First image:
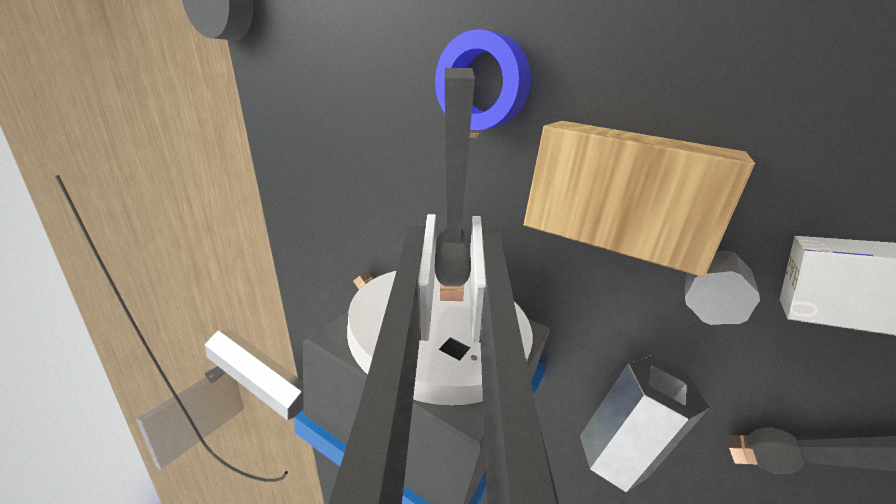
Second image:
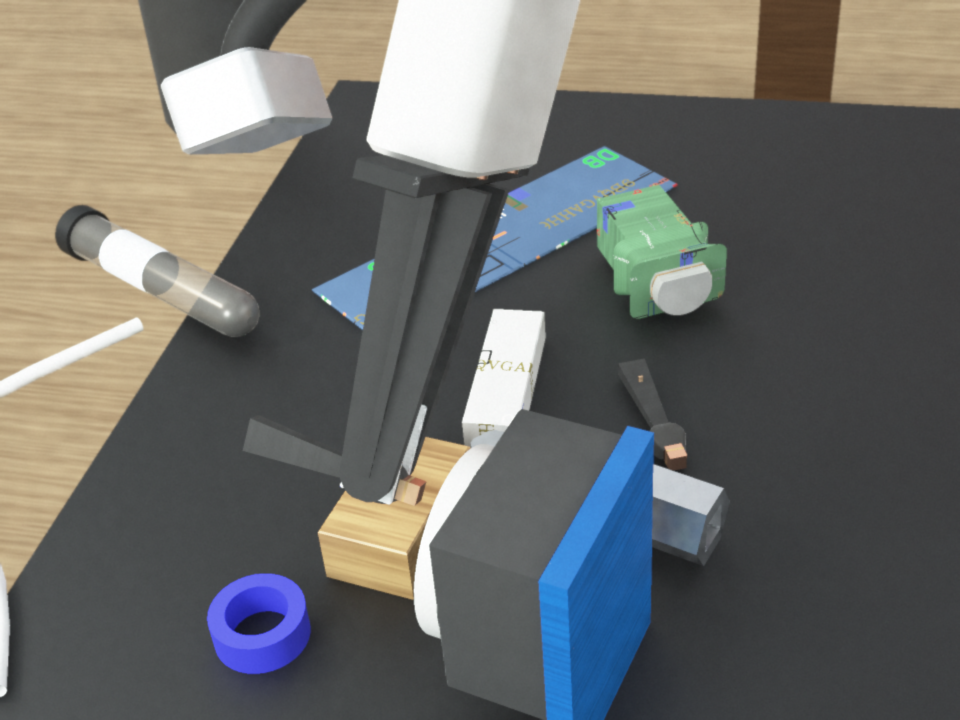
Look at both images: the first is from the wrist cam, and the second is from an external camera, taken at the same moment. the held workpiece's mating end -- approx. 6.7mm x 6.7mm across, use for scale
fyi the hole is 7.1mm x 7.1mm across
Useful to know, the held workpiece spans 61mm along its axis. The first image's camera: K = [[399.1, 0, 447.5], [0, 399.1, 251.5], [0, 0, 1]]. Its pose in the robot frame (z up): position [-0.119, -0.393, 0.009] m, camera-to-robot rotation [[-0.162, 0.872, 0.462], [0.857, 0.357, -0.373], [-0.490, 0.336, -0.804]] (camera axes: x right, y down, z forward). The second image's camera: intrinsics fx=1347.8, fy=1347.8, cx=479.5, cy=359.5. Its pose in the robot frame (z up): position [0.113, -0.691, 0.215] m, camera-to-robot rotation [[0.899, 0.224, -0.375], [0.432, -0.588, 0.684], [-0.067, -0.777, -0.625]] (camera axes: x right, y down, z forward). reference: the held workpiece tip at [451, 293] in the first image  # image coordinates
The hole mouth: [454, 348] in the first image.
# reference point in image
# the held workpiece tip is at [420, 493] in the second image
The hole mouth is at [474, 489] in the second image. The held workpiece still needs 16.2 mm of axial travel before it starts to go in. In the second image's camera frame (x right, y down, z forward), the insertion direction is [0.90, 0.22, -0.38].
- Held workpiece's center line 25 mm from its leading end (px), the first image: [454, 220]
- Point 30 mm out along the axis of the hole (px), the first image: [473, 263]
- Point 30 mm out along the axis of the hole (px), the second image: [390, 465]
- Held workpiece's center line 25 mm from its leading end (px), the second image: [349, 468]
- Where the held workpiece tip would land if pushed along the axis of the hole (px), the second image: [466, 507]
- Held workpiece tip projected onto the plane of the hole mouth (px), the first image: [443, 336]
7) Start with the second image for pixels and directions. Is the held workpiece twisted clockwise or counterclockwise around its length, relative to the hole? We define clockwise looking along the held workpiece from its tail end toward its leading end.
Counterclockwise
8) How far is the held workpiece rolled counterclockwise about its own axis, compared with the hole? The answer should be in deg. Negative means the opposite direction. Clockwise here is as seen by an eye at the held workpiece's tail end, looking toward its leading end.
30
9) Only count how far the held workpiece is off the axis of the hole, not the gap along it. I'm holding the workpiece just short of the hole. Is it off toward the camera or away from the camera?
It's off toward the camera.
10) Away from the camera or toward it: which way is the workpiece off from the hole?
toward
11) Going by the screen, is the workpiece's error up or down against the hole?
The error is down on the screen.
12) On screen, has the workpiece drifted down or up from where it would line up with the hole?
Down
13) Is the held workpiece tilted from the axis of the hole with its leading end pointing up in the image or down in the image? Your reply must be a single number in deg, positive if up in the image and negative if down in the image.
-3
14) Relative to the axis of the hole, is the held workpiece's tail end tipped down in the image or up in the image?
Up
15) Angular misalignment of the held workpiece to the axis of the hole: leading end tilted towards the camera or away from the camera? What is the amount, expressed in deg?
10 deg away
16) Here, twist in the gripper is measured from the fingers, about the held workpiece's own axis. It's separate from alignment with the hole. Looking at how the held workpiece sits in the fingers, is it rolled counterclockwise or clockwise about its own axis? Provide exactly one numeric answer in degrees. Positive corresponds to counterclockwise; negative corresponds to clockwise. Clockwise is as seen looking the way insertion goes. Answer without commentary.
2
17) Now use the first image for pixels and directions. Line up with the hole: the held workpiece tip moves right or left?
Right
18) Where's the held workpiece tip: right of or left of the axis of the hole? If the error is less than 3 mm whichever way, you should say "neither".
Left
